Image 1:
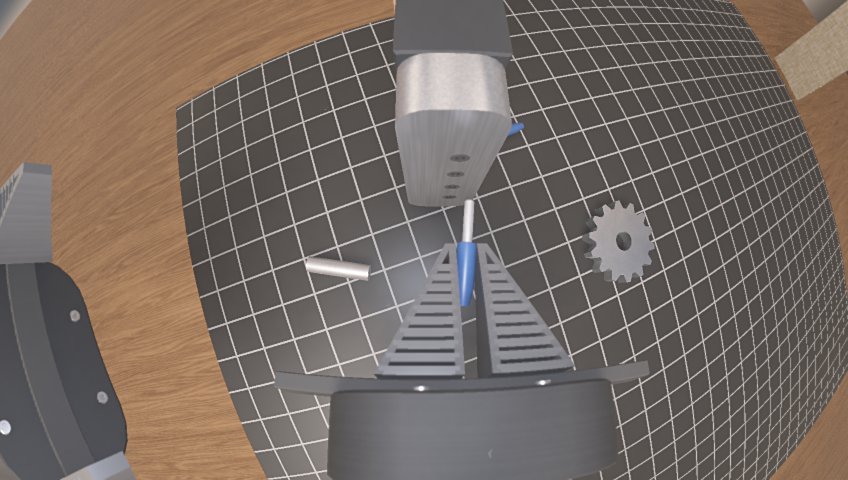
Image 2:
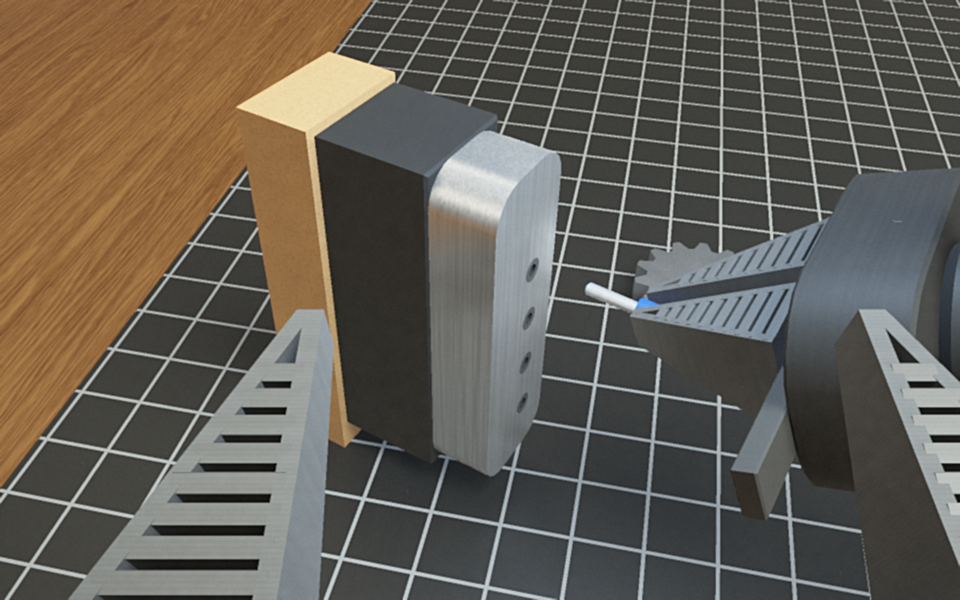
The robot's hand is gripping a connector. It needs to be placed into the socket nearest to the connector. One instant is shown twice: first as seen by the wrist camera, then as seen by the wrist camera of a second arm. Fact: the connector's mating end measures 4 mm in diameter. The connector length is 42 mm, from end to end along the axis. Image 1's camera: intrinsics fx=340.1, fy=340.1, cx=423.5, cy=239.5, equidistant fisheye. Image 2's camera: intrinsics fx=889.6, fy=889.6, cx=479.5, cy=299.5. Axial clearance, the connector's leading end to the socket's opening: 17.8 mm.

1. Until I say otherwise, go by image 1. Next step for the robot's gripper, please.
Tilt the connector's tail end 5° right and 3° farther from the camera, pivoting on its tip. Shift the connector 3.2 mm left and 2.3 mm closer to the camera. Then push it straight in.
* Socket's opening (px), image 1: (460, 158)
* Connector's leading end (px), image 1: (469, 200)
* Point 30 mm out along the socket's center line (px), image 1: (462, 229)
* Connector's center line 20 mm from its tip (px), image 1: (466, 248)
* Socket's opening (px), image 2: (532, 270)
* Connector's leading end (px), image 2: (587, 287)
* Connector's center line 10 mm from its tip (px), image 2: (615, 299)
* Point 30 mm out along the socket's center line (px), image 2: (619, 303)
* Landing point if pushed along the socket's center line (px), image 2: (537, 268)
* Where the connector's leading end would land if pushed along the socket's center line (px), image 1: (467, 159)
